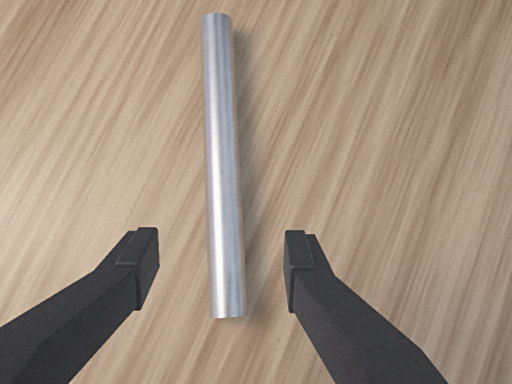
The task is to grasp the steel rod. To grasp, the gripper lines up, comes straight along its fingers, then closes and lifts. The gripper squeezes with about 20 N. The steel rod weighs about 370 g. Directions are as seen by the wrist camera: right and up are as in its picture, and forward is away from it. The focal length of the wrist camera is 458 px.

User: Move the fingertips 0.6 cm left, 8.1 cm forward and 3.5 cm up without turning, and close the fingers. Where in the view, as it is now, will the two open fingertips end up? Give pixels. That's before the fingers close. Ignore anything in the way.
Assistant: (180, 160) and (262, 162)

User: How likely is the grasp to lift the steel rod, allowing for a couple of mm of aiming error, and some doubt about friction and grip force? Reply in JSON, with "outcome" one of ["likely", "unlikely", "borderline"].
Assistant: {"outcome": "unlikely"}

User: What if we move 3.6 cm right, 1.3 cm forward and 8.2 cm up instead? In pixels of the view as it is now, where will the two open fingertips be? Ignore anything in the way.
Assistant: (264, 19) and (378, 22)

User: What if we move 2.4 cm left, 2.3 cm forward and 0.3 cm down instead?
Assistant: (111, 248) and (219, 250)

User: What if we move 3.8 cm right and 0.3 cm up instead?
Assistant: (273, 238) and (397, 241)

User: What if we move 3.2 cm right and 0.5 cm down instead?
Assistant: (254, 263) and (378, 266)

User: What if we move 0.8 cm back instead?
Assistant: (153, 251) and (285, 253)
